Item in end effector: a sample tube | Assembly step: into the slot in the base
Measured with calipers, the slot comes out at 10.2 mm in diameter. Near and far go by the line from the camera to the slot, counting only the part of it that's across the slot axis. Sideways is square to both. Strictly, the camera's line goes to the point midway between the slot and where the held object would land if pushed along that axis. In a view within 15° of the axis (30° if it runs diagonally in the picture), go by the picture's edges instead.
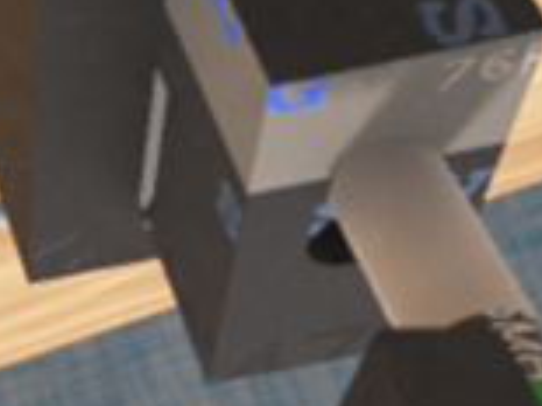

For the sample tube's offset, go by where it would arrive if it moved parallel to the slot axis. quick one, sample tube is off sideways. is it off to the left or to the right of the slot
to the right

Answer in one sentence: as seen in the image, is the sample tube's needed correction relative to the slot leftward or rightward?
Its needed correction is leftward.

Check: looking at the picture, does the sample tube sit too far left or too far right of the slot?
Too far right

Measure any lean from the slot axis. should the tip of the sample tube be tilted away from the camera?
no

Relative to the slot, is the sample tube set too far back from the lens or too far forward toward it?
Too far forward toward the lens, 10.8 mm.

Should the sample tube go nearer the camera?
No

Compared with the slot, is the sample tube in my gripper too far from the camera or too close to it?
It's too close to the camera.
